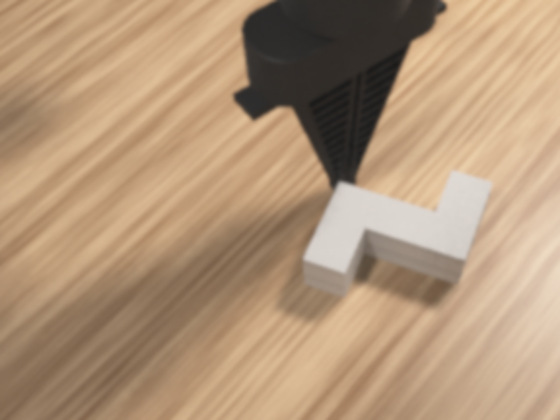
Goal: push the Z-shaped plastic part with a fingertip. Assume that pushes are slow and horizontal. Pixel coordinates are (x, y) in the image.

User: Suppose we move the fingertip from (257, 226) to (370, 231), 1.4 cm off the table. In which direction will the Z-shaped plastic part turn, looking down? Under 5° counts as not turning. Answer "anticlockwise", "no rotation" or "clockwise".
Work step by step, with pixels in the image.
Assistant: In the image, it goes mostly right.
The center of mass is at (399, 233).
The push's line passes through the center of mass.
Pushing right, through the center of mass, slides it with almost no turn.
Answer: no rotation
